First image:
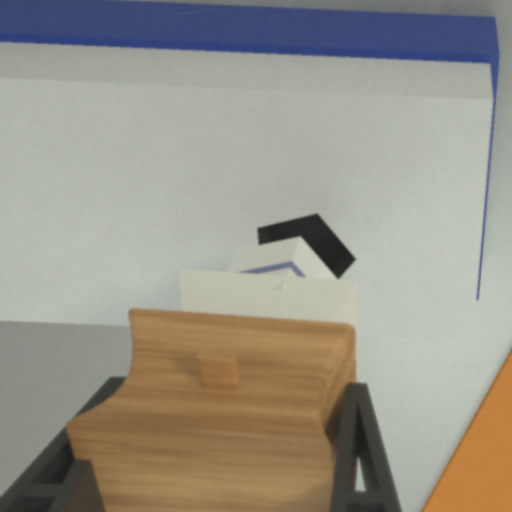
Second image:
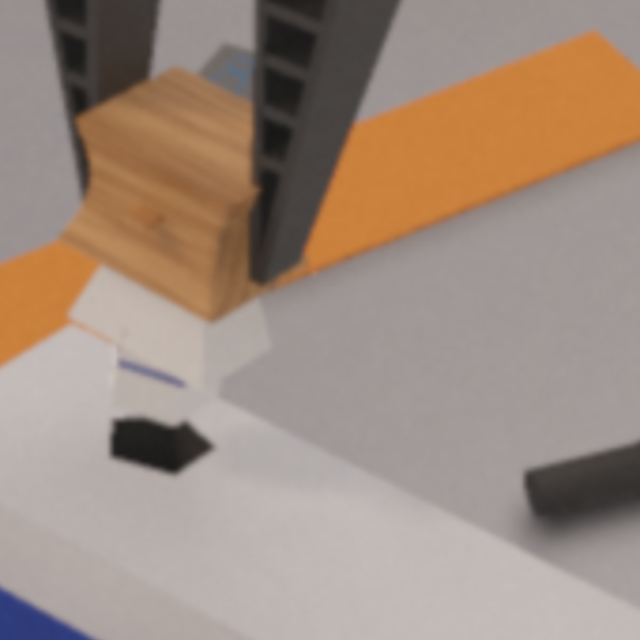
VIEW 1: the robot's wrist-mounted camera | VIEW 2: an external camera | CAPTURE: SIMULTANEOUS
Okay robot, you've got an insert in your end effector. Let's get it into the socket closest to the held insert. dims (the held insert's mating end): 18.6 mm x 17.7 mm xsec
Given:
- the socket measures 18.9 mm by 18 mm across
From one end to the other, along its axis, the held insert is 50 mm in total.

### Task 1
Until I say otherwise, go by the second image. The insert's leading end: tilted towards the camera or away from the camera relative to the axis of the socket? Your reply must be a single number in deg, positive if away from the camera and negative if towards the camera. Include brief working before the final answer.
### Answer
Leading end at (158, 392)
30 mm back along its center line: (185, 240)
If it were straight, that would be at (175, 237)
The difference has a component of 0.9 px towards the camera
At about 3.28 px/mm, that's 0.9 / 3.28 = 0.3 mm
Its back end leans asin(0.3 / 30) = 1° that way, so its leading end points away from the camera
Answer: 1
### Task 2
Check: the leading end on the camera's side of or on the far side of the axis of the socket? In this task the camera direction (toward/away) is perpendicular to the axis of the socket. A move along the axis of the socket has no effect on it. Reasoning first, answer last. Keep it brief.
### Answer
The second image: leading end at (158, 392), socket at (158, 442)
The first image: leading end at (286, 279), socket at (302, 257)
Let g be the gap along the axis, d the offset away from the second image's camera, and s the offset to the right in the second image
s ≈ -0.9 mm
In the second image it looks 8.0 mm out along the axis: 0.83 g + 0.56 d = 8.0
In the first image it looks -1.8 mm across the axis (right is positive): 0.75 d - 0.67 s = -1.8
Solving: g = 11.8 mm, d = -3.2 mm
Answer: Camera's side
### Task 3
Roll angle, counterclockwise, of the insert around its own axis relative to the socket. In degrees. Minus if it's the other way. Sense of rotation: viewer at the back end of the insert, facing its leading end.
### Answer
0
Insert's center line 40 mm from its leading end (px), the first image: (228, 447)
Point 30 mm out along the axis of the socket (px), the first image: (277, 359)
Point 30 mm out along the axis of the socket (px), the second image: (175, 290)
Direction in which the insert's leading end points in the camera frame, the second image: [-0.10, 0.81, 0.57]
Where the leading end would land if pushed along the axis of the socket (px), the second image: (151, 452)
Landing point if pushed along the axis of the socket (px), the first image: (296, 242)
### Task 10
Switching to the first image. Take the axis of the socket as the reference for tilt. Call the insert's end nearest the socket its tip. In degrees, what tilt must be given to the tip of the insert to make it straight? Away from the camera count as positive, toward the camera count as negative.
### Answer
+2°
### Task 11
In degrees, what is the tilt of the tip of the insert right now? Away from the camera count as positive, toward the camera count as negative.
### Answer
-2°
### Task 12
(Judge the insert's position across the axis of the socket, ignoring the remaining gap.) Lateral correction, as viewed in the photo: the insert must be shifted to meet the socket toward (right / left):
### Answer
Right
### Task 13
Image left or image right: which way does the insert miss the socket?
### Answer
Image left
